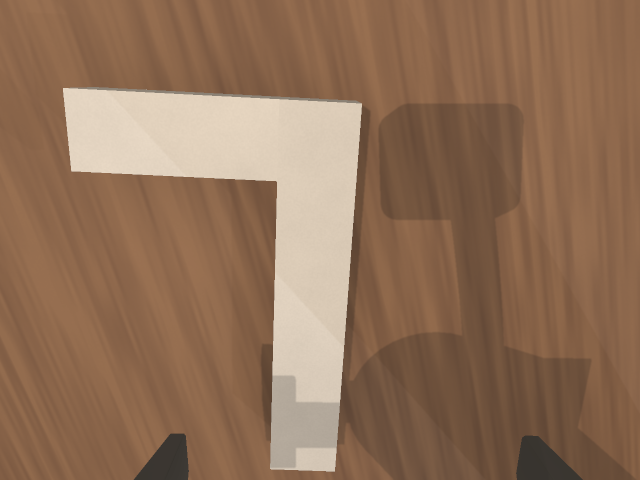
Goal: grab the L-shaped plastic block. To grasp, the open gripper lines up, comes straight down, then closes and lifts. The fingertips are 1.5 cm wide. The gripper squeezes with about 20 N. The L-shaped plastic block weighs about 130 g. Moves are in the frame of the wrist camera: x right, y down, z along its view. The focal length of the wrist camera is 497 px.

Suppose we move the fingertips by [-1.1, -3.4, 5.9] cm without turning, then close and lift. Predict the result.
It's held firmly, and lifts cleanly.

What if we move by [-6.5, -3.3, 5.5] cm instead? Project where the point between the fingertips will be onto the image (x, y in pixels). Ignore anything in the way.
[175, 307]

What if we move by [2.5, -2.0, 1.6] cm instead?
[429, 367]

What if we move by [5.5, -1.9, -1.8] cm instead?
[586, 405]

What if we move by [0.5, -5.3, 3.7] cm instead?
[360, 257]

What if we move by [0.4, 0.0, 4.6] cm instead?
[355, 400]

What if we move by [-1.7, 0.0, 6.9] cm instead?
[301, 383]
